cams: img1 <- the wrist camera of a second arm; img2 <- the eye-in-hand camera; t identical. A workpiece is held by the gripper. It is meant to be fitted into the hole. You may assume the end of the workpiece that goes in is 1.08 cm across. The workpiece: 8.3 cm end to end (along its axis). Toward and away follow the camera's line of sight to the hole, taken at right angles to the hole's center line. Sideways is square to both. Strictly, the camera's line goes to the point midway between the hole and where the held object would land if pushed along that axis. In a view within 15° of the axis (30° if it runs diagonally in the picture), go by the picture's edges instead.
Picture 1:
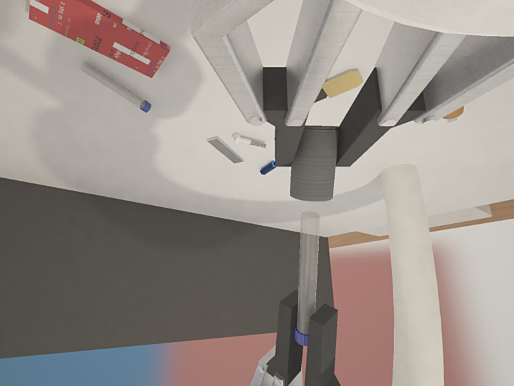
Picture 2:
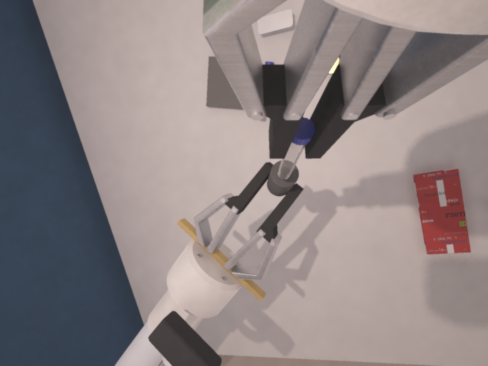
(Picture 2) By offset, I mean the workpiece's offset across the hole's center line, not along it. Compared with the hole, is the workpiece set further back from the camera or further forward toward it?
Further forward

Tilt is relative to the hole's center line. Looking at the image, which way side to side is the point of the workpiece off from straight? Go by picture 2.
Right

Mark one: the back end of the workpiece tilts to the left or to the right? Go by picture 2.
left

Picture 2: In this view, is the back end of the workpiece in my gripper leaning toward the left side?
Yes
